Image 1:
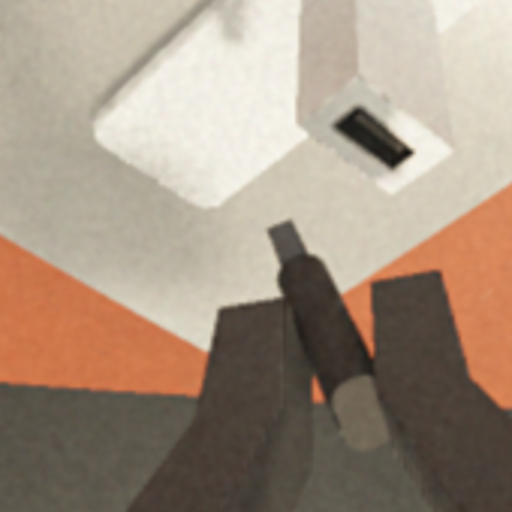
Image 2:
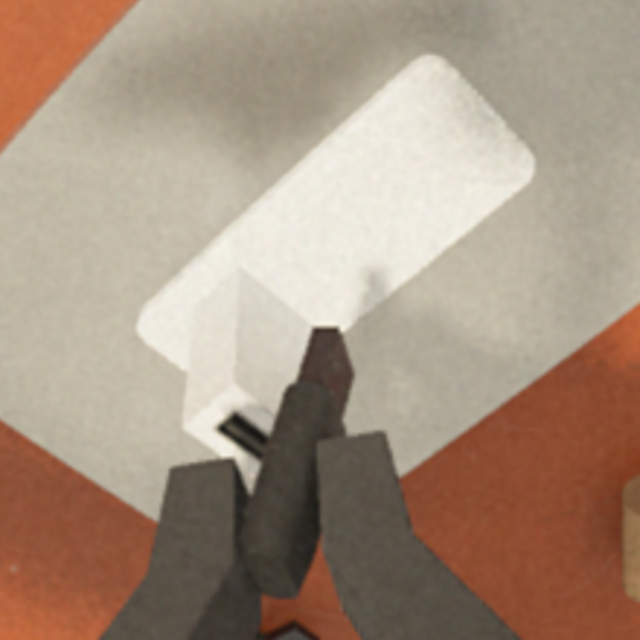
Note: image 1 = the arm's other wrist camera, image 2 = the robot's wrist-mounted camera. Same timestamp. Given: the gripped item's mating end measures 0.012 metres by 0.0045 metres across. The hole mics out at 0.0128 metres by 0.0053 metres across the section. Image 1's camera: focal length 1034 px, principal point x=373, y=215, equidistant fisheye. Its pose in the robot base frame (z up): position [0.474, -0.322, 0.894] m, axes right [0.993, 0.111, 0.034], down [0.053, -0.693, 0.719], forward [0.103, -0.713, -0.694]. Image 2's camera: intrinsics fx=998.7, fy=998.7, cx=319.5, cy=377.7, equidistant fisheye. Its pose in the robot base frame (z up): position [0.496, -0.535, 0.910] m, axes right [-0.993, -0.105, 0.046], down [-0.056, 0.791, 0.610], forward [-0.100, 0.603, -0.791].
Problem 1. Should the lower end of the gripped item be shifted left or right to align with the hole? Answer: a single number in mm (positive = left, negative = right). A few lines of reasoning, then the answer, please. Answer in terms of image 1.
Leading end at x=289, y=252, hole at x=375, y=139
Gap along the axis ≈ 3.1 mm
Pushed straight in, it lands at x=289, y=237
Its miss has a component of 86.8 px left
Scale that way ≈ 6.48 px/mm
Offset = 86.8 / 6.48 = 13.4 mm
Final answer: -13.4
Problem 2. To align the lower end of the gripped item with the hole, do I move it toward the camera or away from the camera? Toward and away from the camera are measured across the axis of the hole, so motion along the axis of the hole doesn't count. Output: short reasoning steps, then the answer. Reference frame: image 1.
Image 1: leading end at x=289, y=252, hole at x=375, y=139
Image 2: leading end at x=334, y=350, hole at x=252, y=439
Let g be the gap along the axis, d the offset away from image 1's camera, and s the offset to the right in image 1
s ≈ -13.4 mm
In image 1 it looks 17.1 mm out along the axis: 0.67 g + 0.74 d + 0.05 s = 17.1
In image 2 it looks -14.1 mm out along the axis: 0.66 g - 0.75 d + 0.02 s = -14.1
Solving: g = 3.1 mm, d = 21.2 mm
Final answer: Toward
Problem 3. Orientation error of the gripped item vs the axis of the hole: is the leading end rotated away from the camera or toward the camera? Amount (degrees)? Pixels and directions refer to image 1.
Away, 15 deg
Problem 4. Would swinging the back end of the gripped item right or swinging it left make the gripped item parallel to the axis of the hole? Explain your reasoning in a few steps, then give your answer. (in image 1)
Leading end at x=289, y=252
30 mm back along its center line: x=341, y=366
If it were straight, that would be at x=285, y=411
The difference has a component of 57.6 px right
At about 7.21 px/mm, that's 57.6 / 7.21 = 8.0 mm
Its back end leans asin(8.0 / 30) = 15° that way, so its leading end points left
Final answer: Left
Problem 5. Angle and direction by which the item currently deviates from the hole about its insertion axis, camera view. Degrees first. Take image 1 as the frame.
32° clockwise
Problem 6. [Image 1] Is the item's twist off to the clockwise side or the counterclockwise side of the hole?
clockwise
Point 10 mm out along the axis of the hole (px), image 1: x=378, y=187
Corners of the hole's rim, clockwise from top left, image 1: x=332, y=126, x=358, y=106, x=418, y=152, x=392, y=170
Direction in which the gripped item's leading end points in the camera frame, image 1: [-0.30, -0.49, 0.82]
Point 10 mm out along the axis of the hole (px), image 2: x=251, y=479
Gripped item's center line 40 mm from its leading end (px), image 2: x=268, y=575
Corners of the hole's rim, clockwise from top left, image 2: x=214, y=428, x=235, y=411, x=289, y=450, x=268, y=467
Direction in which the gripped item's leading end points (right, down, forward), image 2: [0.23, -0.77, 0.59]
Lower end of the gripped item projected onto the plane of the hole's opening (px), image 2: x=333, y=338
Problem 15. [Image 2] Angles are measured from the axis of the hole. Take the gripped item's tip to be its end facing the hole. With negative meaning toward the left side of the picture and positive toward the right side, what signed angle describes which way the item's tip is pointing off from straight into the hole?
+16°
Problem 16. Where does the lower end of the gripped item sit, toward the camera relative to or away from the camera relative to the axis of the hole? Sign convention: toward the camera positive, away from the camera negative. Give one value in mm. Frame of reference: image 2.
20.7
